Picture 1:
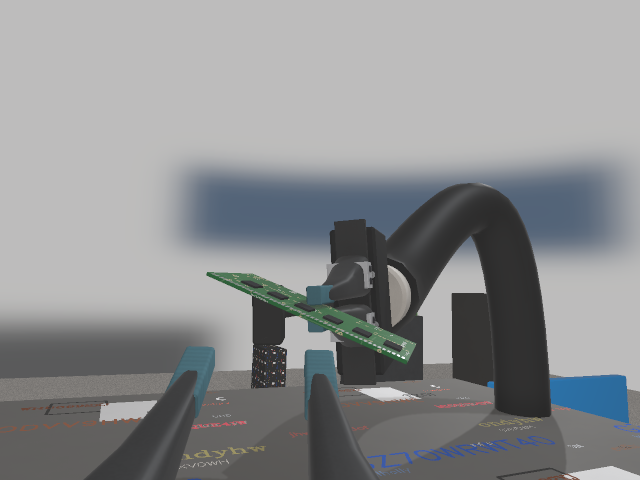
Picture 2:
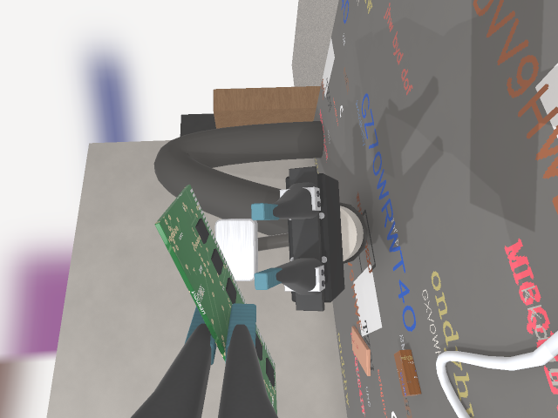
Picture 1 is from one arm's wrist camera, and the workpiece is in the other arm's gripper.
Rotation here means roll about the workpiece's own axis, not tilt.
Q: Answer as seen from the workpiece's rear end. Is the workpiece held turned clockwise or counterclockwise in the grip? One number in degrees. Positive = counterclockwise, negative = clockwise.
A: +25

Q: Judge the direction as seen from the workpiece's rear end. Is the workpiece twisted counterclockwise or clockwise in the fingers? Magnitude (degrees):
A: Counterclockwise, 25°

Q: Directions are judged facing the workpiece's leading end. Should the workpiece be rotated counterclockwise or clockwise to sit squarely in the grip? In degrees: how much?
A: Counterclockwise, 25°
